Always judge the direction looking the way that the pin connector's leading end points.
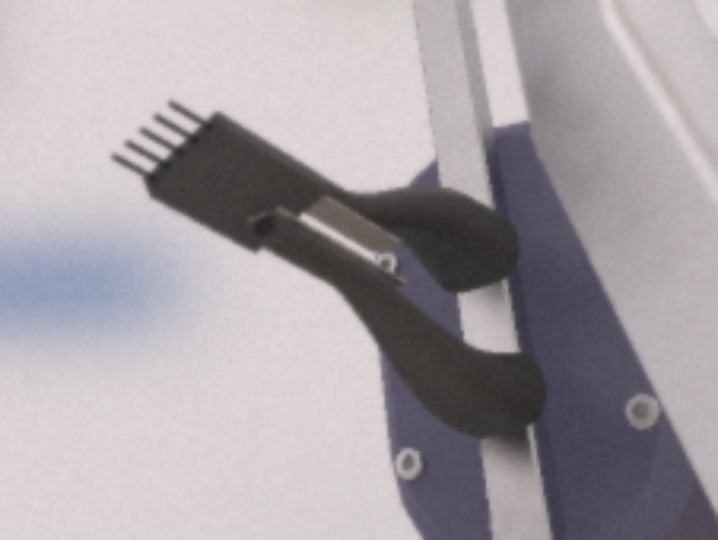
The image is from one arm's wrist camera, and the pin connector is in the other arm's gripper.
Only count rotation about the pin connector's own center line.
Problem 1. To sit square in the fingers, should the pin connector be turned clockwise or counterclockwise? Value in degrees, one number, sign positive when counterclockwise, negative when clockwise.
22.4
